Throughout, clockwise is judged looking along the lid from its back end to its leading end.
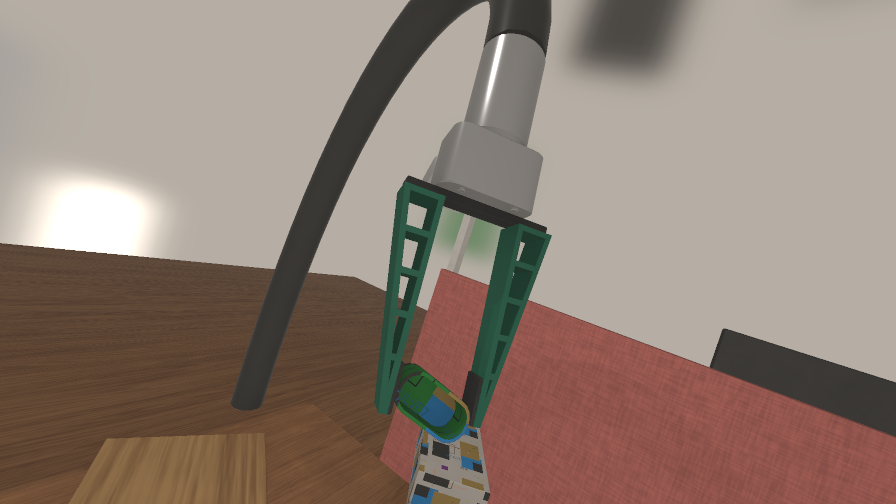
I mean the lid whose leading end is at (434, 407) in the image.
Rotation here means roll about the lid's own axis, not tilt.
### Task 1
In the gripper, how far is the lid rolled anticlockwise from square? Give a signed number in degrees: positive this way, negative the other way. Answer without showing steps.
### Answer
+24.9

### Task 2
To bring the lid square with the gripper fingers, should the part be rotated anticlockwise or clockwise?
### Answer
clockwise
